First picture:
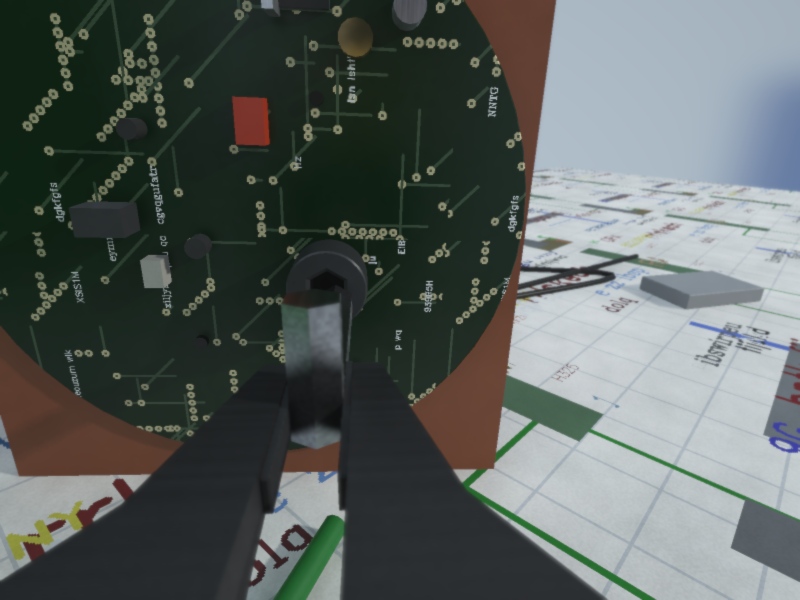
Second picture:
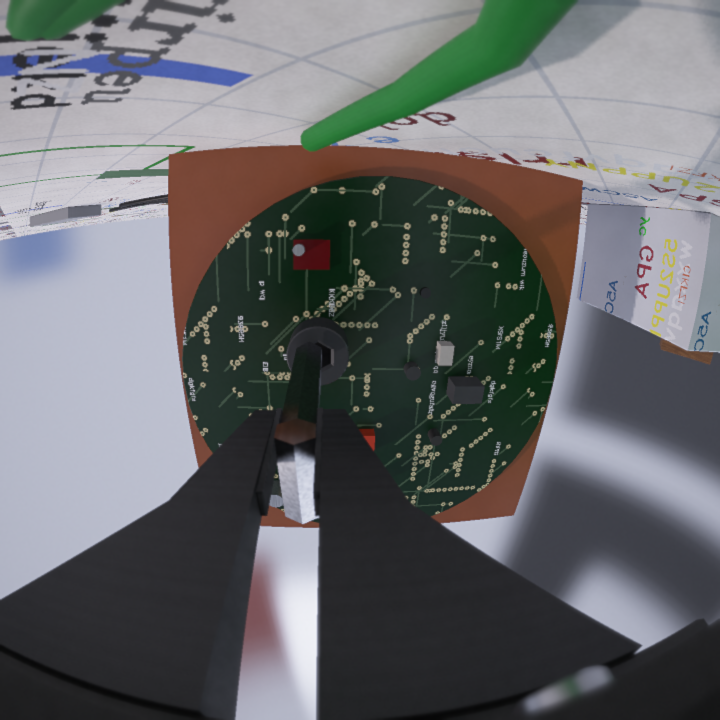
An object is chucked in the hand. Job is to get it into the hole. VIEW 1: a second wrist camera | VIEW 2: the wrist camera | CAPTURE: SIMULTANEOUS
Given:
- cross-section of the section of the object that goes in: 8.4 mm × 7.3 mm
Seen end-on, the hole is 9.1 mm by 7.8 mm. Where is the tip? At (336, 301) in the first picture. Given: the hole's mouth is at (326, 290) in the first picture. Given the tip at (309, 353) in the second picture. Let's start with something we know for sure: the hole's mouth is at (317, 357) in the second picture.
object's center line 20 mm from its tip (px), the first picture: (330, 335)
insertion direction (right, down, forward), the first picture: [-0.07, -0.36, 0.93]
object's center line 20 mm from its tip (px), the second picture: (305, 385)
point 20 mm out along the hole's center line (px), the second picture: (314, 385)
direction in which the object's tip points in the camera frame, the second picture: [-0.07, -0.40, 0.91]
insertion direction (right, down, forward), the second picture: [-0.07, -0.36, 0.93]
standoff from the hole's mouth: 2 mm
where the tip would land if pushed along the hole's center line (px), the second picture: (309, 351)
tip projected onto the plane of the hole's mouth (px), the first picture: (336, 298)

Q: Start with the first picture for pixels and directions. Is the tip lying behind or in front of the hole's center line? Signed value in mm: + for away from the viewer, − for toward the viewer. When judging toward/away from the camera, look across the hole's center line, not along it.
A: 1

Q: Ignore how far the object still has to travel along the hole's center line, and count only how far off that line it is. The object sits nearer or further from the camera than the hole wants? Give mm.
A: Further, 1 mm.

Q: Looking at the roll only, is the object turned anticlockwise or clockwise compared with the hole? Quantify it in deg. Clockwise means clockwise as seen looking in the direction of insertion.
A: 2° anticlockwise

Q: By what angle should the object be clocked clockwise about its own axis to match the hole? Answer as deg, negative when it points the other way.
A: 2

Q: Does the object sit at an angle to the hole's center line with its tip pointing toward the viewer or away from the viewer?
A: away

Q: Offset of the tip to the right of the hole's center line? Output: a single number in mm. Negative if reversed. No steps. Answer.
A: 3

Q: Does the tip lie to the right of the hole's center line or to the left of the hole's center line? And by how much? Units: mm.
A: 3 mm right

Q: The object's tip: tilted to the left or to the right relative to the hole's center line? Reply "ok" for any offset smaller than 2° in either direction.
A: ok

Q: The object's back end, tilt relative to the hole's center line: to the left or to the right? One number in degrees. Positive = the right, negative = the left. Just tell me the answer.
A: -1
